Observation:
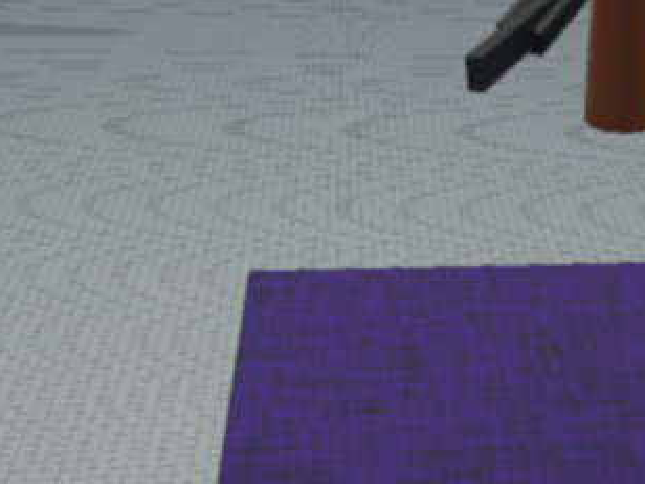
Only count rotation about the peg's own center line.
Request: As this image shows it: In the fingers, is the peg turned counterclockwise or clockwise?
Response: Counterclockwise
